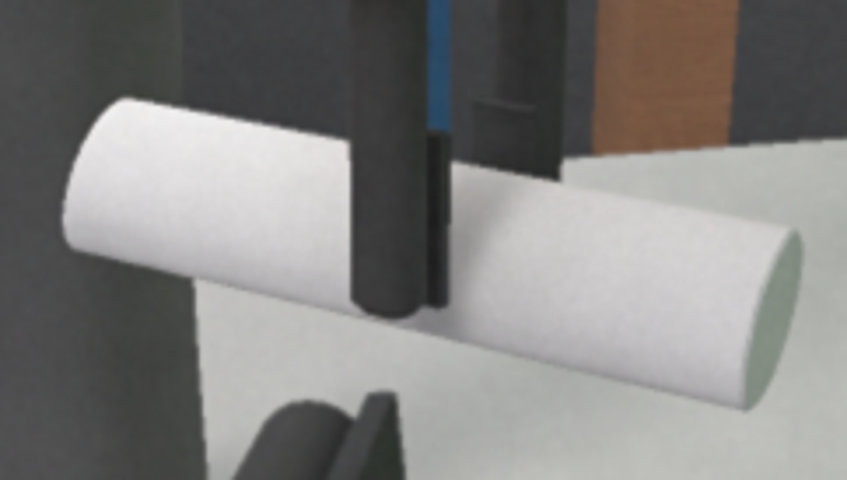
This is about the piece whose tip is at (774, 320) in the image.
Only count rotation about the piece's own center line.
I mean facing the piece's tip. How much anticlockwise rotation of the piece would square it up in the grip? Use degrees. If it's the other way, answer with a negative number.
32
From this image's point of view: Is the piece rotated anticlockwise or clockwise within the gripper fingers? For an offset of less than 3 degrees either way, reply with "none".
clockwise
